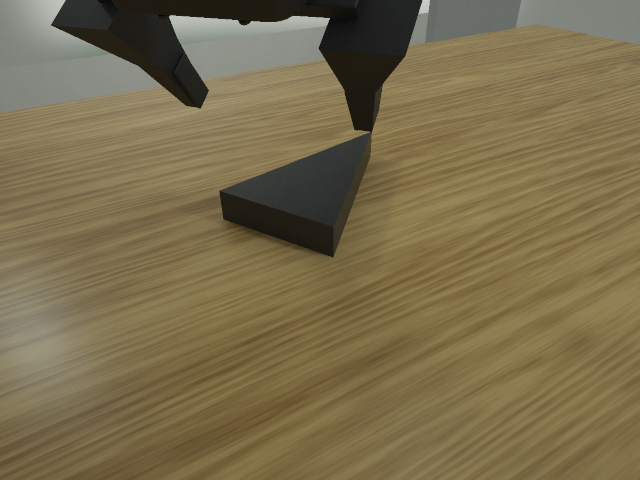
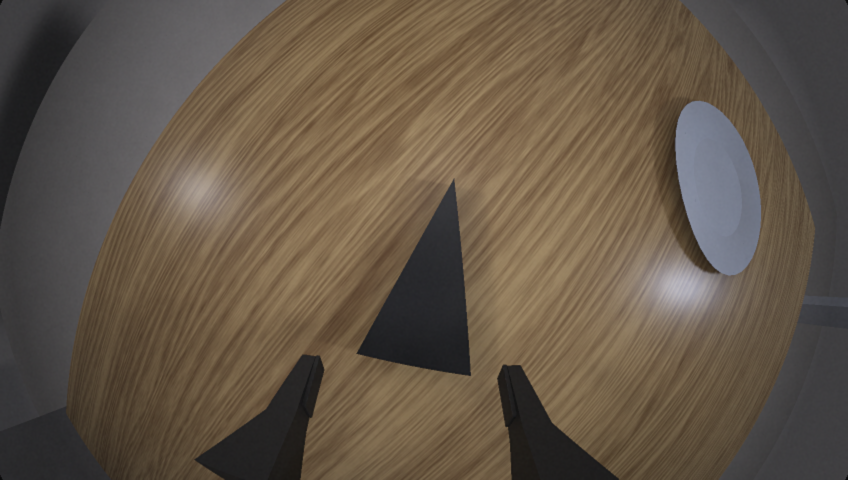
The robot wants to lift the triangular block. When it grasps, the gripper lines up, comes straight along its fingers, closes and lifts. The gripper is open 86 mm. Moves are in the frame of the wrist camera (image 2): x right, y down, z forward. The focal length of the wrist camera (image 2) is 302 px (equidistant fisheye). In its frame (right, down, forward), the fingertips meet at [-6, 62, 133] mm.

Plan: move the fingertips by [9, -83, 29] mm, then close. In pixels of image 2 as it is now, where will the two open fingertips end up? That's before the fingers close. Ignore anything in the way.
[351, 196] and [506, 205]

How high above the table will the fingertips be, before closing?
45 mm

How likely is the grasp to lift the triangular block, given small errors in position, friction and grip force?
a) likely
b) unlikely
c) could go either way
b
